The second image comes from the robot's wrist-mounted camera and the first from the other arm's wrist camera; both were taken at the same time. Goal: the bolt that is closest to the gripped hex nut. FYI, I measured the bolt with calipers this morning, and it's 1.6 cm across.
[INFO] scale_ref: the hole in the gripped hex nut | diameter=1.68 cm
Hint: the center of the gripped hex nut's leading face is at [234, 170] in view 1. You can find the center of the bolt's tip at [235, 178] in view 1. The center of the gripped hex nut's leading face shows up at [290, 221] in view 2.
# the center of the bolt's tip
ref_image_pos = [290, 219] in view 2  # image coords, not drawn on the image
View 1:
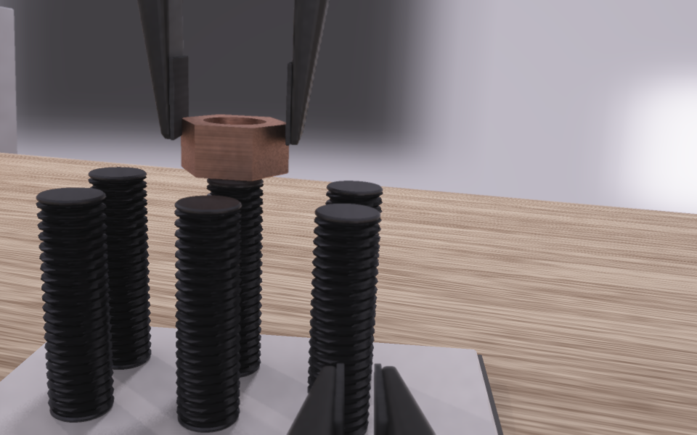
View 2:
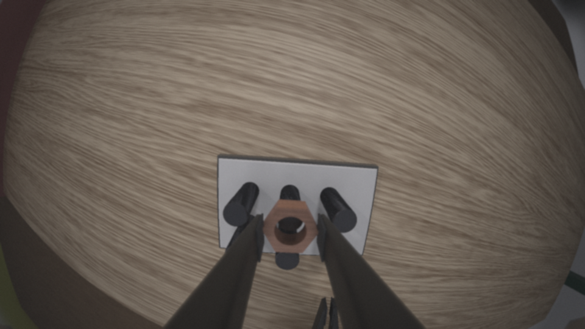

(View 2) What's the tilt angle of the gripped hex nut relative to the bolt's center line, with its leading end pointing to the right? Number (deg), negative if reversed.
0

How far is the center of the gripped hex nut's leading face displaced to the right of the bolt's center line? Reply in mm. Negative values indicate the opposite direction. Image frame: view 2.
-0.2

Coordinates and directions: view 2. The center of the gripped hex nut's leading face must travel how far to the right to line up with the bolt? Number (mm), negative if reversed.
+0.2

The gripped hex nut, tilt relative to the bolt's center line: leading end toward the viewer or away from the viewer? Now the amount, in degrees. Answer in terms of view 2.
0 degrees
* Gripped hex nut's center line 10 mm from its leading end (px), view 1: [234, 134]
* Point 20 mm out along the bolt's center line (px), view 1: [235, 105]
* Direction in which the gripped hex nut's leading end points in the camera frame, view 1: [-0.05, 0.97, 0.25]
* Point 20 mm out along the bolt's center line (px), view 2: [290, 234]
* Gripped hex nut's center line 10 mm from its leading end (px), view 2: [290, 228]
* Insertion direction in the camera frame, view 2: [0.00, -0.16, 0.99]
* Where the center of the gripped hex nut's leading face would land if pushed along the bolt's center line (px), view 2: [290, 219]
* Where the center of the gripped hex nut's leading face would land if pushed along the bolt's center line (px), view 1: [234, 178]
